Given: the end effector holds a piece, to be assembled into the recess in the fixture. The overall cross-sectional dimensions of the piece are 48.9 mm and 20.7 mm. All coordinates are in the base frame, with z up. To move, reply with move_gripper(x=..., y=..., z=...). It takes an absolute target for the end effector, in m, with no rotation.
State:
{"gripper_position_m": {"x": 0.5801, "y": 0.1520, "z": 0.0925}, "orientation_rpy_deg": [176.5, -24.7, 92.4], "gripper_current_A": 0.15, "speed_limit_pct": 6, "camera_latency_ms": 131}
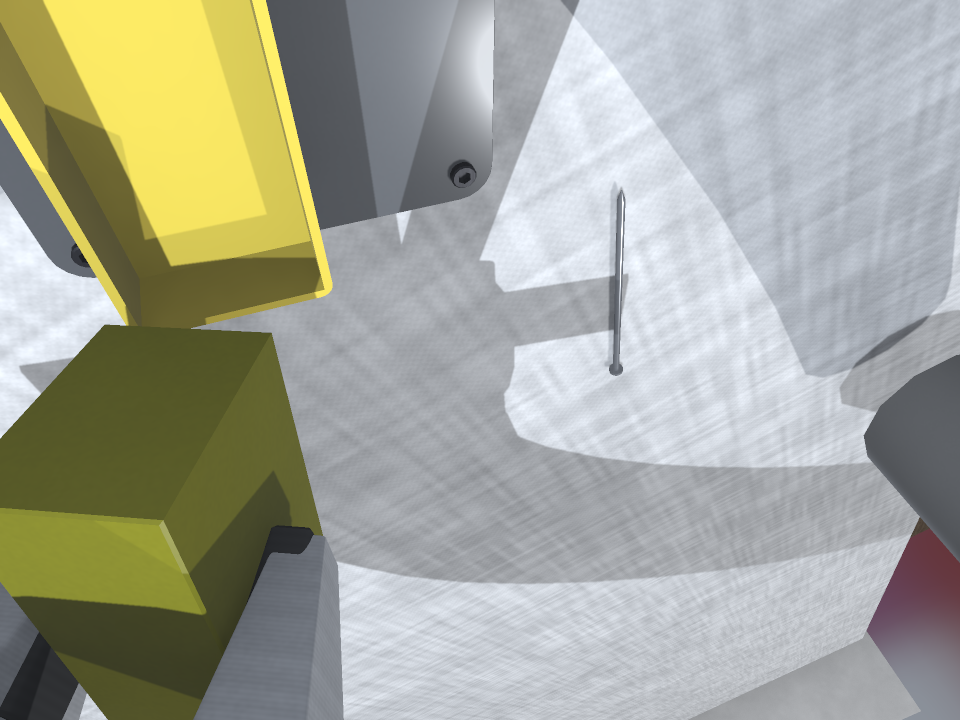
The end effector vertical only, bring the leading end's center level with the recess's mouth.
move_gripper(x=0.5801, y=0.1520, z=0.0791)
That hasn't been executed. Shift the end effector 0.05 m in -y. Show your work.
Now at {"x": 0.5801, "y": 0.1520, "z": 0.0925}
Move by {"x": 0.0000, "y": -0.0500, "z": 0.0000}
x: 0.5801 + 0.0000 = 0.5801
y: 0.1520 - 0.0500 = 0.1020
z: 0.0925 + 0.0000 = 0.0925
Answer: move_gripper(x=0.5801, y=0.1020, z=0.0925)
